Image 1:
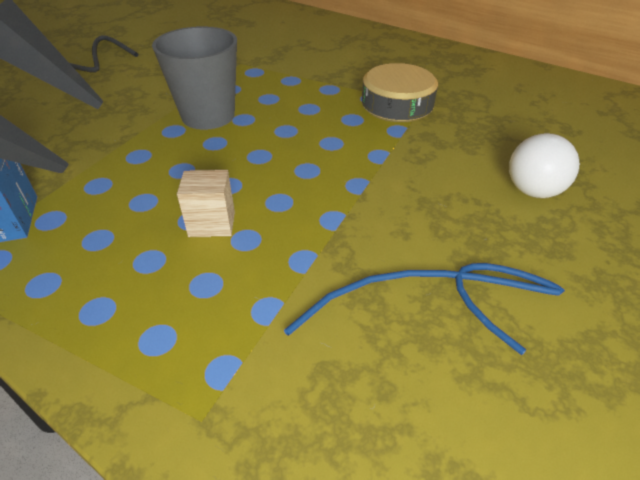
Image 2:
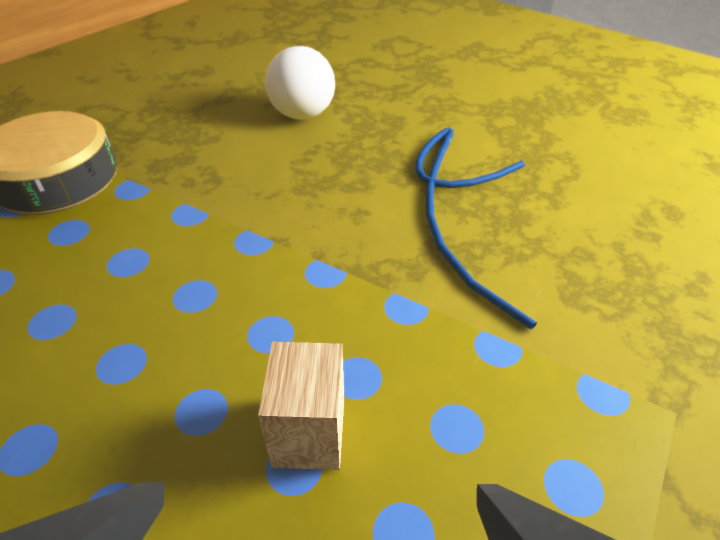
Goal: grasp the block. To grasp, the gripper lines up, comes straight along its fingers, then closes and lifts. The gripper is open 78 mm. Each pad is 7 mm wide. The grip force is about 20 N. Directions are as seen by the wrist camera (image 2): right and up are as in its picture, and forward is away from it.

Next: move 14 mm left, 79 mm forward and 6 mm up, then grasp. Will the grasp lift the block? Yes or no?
No

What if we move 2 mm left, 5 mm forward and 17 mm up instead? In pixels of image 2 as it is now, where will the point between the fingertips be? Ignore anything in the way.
[315, 421]

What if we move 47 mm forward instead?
[330, 436]

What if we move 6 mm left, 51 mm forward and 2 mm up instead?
[312, 428]

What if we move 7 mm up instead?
[320, 465]

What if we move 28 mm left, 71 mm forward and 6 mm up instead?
[259, 399]

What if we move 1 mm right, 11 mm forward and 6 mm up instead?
[328, 453]

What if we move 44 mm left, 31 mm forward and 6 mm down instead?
[185, 472]
